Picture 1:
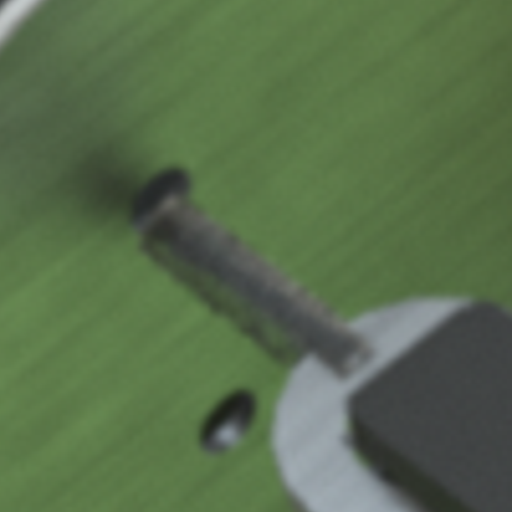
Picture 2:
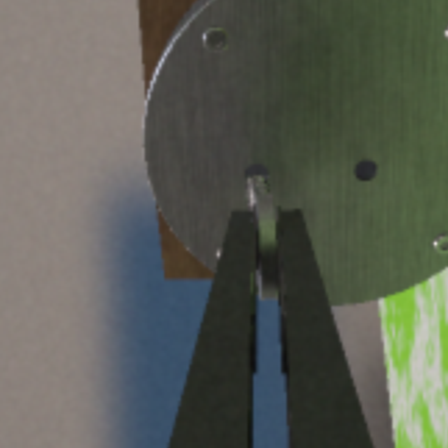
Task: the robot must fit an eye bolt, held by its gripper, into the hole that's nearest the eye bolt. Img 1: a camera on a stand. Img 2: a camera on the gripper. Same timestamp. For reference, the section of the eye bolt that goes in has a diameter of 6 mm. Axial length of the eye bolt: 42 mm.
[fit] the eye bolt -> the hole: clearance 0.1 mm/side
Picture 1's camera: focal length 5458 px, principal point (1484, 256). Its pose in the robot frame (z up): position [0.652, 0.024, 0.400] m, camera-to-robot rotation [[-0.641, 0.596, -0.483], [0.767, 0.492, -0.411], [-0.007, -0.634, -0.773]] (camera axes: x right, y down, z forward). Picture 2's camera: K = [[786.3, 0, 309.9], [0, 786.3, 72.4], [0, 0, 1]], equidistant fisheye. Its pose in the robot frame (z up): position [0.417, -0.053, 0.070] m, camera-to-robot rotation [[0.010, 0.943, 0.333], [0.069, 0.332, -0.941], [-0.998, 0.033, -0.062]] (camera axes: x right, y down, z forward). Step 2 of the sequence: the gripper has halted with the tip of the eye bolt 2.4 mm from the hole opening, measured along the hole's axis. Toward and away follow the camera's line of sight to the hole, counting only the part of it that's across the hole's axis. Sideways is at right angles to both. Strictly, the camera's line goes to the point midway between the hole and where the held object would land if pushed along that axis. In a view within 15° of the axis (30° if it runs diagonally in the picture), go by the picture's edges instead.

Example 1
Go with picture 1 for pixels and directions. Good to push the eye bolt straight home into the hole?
Not yet. Tilt the eye bolt's tail end 3.1° towards the camera, pivoting on its tip. Move the eye bolt 1.4 mm up in the image and 0.7 mm away from the camera. Then guide it straight in.
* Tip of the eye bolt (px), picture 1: (165, 227)
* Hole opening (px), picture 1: (161, 201)
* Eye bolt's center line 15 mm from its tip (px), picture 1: (297, 329)
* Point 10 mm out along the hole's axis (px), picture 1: (247, 264)
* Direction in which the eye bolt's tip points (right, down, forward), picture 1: [-0.77, -0.53, 0.36]
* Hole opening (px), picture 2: (256, 174)
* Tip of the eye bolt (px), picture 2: (256, 184)
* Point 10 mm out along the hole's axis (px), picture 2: (256, 192)
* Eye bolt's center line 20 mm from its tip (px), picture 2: (262, 223)
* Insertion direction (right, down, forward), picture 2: [-0.07, -0.33, 0.94]
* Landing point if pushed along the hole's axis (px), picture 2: (256, 180)
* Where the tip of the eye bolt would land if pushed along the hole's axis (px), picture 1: (145, 212)
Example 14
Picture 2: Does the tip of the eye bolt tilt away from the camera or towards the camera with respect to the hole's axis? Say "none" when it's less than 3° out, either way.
none
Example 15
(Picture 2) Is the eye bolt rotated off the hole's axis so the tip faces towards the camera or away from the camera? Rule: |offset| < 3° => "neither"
neither
